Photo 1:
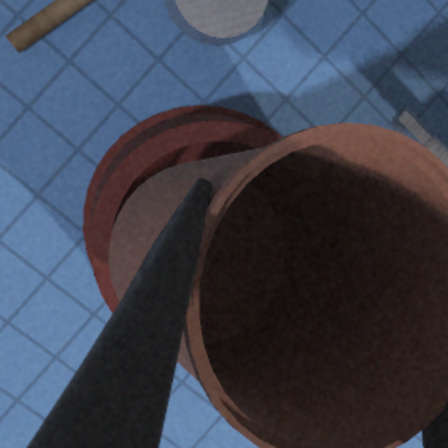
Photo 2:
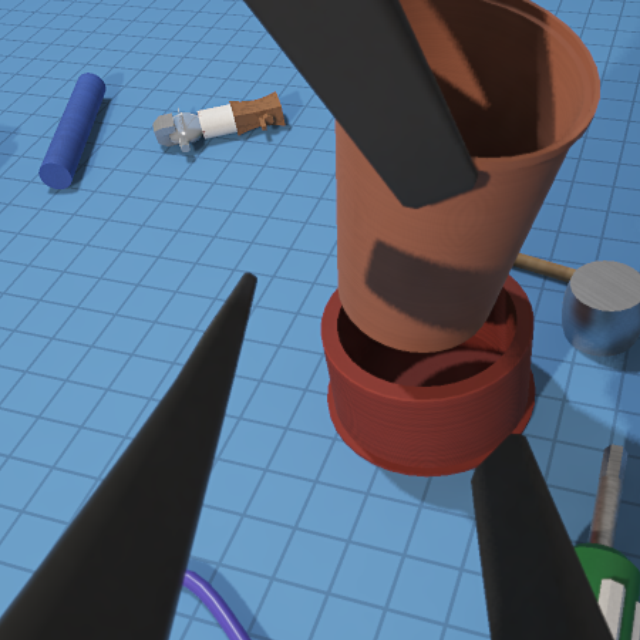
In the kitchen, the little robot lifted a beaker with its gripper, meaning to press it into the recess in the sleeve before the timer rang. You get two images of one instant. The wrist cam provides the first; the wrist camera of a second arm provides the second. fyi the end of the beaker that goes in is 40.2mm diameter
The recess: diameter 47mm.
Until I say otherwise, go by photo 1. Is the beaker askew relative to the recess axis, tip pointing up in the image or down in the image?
Down
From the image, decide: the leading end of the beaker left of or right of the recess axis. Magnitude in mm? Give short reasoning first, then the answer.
Tip at (202, 256), recess at (219, 246)
Gap along the axis ≈ 7.5 mm
Pushed straight in, it lands at (198, 249)
Its miss has a component of 20.6 px left
Scale that way ≈ 4.49 px/mm
Offset = 20.6 / 4.49 = 4.6 mm
So: 4.6 mm left
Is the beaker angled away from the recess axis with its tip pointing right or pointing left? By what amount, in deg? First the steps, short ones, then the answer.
Tip at (202, 256)
50 mm back along its center line: (301, 284)
If it were straight, that would be at (235, 318)
The difference has a component of 68.6 px right
At about 6.0 px/mm, that's 68.6 / 6.0 = 11.4 mm
Its tail end leans asin(11.4 / 50) = 13° that way, so its tip points left
So: 13° left
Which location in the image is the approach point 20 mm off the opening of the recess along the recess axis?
(231, 265)
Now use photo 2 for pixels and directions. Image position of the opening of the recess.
(426, 318)
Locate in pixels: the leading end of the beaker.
(415, 287)
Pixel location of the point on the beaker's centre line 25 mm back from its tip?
(430, 220)
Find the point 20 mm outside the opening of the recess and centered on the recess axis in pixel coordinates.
(423, 259)
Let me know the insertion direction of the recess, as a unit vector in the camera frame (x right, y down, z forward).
[0.07, 0.65, 0.76]
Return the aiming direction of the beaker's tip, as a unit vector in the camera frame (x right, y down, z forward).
[-0.12, 0.51, 0.85]
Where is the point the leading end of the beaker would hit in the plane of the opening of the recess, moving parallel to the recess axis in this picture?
(417, 308)
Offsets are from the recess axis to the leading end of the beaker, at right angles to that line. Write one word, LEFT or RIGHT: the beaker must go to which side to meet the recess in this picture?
RIGHT
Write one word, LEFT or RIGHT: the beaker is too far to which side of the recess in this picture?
LEFT
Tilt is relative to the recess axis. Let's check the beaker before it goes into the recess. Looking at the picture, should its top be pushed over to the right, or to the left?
Left
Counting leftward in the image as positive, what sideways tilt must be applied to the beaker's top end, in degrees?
10°
